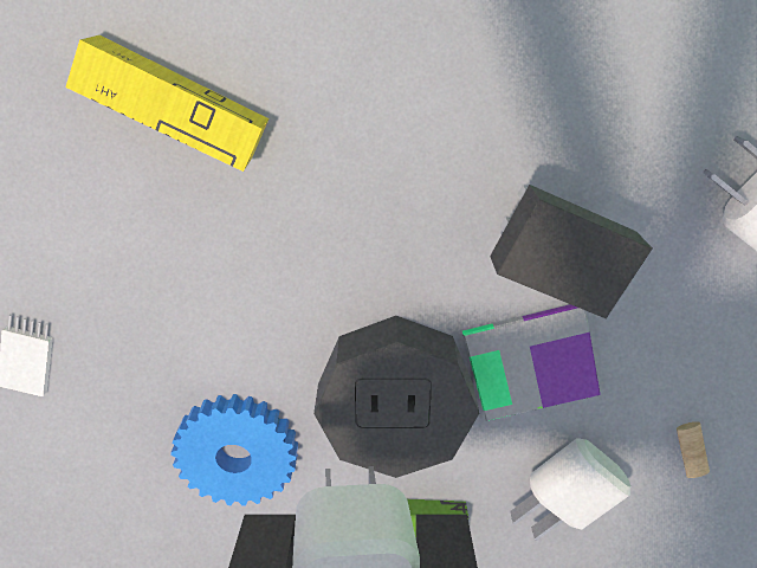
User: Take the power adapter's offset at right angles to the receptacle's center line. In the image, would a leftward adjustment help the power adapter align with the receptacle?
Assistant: No

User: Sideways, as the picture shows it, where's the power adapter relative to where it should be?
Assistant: Too far left

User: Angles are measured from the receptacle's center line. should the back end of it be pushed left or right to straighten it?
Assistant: left

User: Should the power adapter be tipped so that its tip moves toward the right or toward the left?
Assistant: Its tip should move toward the right.

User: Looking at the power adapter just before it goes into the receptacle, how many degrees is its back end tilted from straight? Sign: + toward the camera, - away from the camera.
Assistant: +10°
